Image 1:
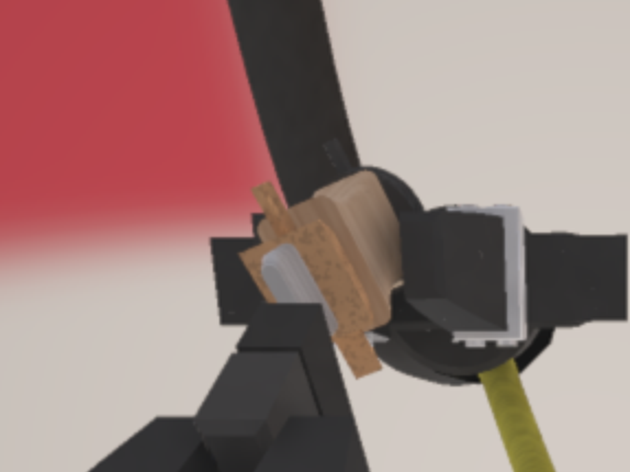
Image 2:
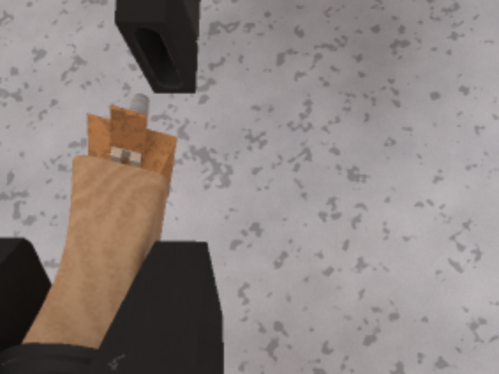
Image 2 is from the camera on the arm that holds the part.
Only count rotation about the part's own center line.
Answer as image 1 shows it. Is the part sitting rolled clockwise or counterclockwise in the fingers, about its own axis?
counterclockwise
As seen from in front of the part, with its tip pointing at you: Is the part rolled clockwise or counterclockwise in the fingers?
counterclockwise
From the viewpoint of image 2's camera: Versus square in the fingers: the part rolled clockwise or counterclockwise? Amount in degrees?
clockwise, 20°
